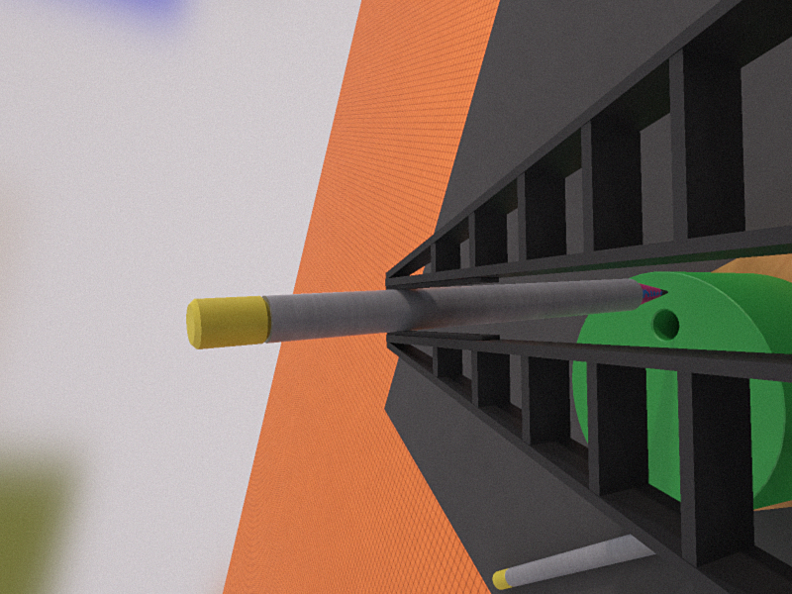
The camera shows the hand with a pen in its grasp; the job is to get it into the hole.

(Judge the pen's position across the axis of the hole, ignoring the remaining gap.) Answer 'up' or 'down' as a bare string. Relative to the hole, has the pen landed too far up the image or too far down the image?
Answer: up
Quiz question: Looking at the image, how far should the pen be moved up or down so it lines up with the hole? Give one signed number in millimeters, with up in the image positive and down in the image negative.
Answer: -10.7 mm
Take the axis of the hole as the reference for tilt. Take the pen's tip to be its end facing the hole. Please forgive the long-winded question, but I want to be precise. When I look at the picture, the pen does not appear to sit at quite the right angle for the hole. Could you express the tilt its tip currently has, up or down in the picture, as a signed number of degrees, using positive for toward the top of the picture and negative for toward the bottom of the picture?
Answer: +3°
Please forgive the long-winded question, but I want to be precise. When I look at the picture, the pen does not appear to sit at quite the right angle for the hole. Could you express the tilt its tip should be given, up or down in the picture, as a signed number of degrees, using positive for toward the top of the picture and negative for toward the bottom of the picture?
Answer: -3°
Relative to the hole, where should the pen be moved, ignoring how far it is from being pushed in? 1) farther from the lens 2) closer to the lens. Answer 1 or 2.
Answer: 1
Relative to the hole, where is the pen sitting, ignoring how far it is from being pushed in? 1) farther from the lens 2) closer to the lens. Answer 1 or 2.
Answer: 2
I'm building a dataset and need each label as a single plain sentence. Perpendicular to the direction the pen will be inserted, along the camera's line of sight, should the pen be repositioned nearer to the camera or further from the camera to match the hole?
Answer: It should be repositioned further from the camera.
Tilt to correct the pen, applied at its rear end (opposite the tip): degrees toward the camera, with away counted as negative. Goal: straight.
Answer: -5°
